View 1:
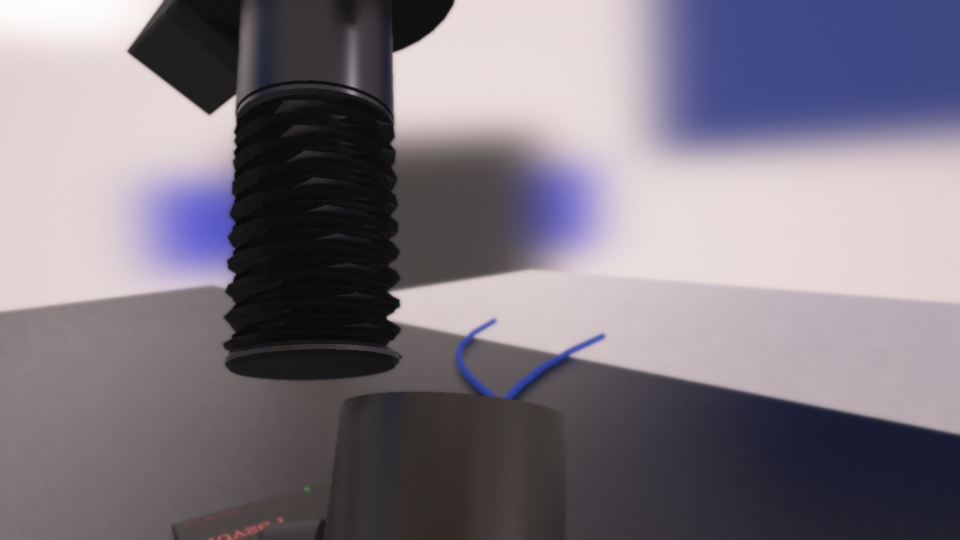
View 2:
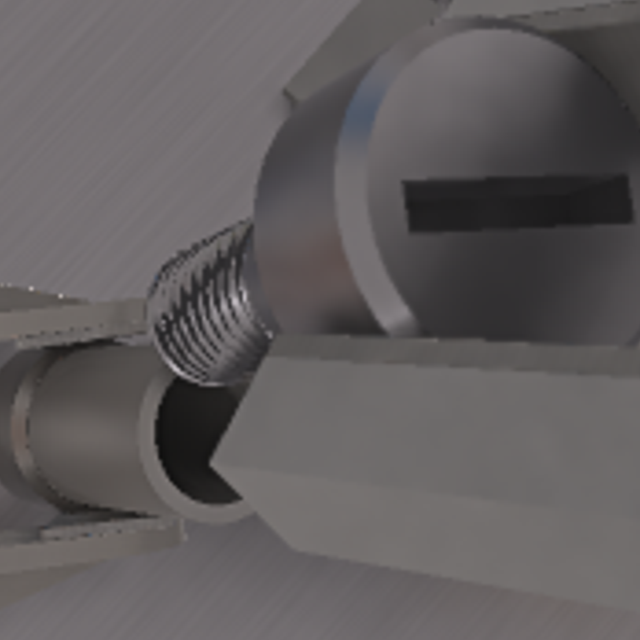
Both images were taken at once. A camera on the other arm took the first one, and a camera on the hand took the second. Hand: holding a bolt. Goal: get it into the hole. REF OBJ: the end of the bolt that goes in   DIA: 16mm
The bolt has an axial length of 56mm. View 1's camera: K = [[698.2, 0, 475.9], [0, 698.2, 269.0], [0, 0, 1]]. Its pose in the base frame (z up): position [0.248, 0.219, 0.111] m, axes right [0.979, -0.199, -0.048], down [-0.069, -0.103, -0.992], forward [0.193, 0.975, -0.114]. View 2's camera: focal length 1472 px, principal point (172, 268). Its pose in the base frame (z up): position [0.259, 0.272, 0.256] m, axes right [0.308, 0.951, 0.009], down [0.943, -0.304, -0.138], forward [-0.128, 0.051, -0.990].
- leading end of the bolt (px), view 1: (314, 369)
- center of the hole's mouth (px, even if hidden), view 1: (454, 415)
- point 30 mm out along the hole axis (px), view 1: (474, 132)
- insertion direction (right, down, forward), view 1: [-0.06, 0.93, -0.37]
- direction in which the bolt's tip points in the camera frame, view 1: [0.06, 0.96, -0.28]
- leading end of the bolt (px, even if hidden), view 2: (208, 316)
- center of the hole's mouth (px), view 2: (218, 431)
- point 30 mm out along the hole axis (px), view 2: (383, 439)
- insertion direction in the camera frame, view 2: [-0.49, 0.07, 0.87]
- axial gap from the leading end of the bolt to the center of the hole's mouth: 3 mm
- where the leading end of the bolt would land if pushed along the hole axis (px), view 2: (194, 318)
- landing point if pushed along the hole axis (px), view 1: (309, 403)

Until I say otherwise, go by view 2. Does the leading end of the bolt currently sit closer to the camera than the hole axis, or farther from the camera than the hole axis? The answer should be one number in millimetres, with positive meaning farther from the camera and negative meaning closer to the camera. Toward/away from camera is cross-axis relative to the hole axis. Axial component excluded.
-3

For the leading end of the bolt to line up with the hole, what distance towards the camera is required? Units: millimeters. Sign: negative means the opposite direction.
-3

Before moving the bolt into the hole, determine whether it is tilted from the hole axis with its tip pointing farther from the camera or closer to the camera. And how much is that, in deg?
6° farther

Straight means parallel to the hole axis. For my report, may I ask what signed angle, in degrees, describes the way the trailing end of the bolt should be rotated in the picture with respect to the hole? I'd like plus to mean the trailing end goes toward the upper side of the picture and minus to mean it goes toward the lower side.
-6°

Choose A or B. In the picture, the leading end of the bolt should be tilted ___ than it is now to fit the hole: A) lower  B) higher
B
